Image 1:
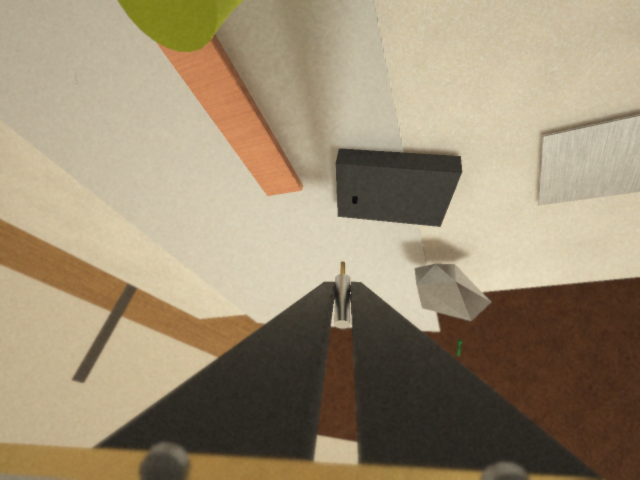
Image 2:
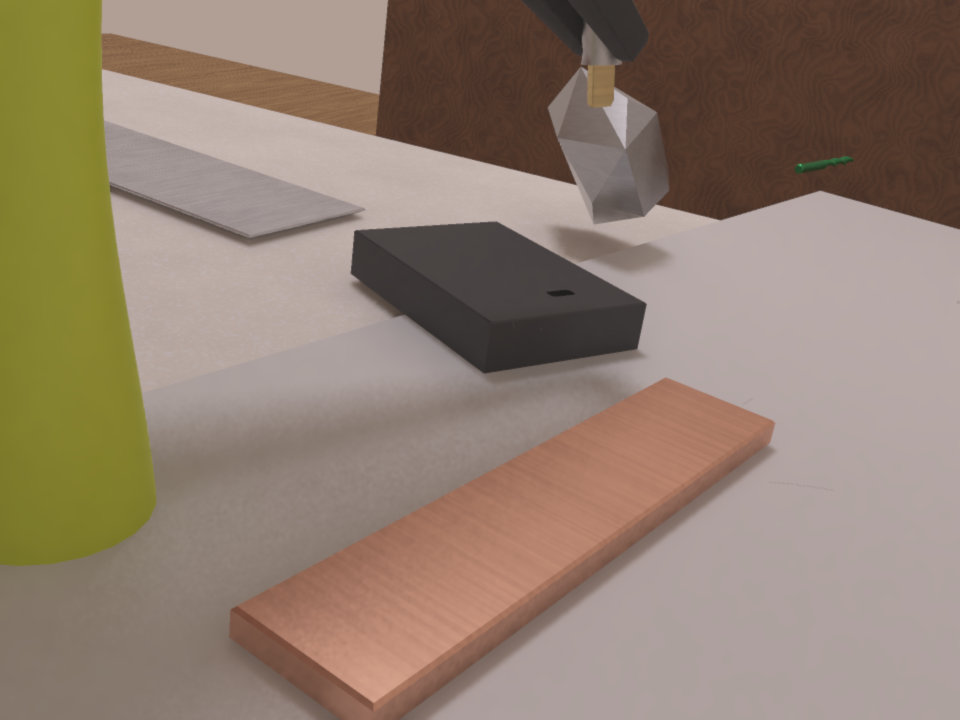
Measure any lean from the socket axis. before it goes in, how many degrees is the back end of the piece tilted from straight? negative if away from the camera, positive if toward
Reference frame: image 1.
+5°
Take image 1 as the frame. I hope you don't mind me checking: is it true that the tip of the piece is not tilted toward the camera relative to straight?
Yes
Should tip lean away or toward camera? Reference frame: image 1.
toward
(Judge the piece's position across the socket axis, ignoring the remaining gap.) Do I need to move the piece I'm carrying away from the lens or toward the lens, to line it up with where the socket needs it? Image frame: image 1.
I need to move it toward the lens.
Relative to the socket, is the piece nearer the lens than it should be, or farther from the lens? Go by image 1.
Farther
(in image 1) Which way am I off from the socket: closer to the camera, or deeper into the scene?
Deeper into the scene.
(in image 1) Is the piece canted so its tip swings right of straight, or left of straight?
Left
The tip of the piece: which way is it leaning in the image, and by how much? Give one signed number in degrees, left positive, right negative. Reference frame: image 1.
7°
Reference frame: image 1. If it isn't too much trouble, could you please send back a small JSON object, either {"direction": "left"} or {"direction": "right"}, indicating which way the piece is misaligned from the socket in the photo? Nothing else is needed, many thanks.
{"direction": "left"}
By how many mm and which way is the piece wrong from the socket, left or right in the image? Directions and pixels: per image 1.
0.8 mm left
